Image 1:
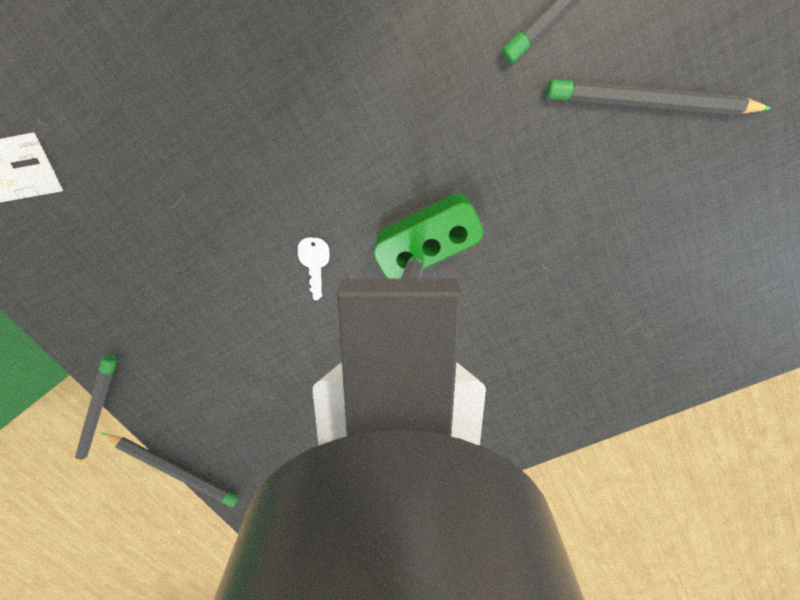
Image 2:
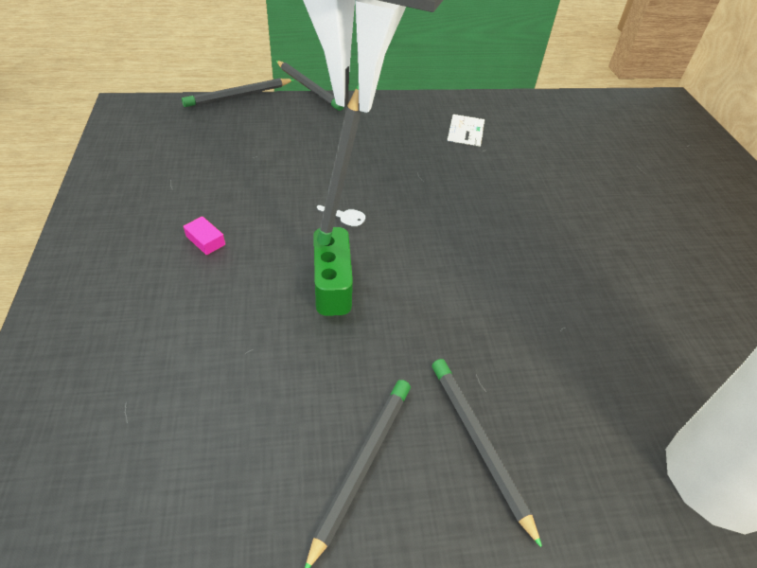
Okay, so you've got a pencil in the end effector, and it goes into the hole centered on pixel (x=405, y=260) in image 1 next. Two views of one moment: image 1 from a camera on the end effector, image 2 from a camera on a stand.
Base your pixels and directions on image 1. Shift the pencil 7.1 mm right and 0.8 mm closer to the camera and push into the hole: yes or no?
No. That move goes the wrong way. Swing the pencil's rear end 5 degrees right and 9 degrees farther from the camera, pivoting on its leading end. Move the pencil 7.1 mm left and 0.8 mm closer to the camera. Then push it straight in.
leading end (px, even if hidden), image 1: (416, 263)
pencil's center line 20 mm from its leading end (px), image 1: (414, 269)
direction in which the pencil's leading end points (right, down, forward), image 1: [0.11, -0.26, 0.96]
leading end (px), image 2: (323, 241)
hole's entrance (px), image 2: (327, 240)
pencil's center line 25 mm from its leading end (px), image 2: (328, 218)
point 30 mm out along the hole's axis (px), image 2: (327, 213)
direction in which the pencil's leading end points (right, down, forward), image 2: [-0.24, 0.67, 0.70]
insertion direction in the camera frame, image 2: [-0.06, 0.67, 0.74]
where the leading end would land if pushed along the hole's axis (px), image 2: (323, 246)
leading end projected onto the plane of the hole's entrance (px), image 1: (416, 260)
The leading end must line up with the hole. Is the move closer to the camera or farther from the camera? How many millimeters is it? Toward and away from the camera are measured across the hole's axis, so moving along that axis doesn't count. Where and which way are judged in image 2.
6.3 mm farther
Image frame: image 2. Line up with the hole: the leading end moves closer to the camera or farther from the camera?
farther
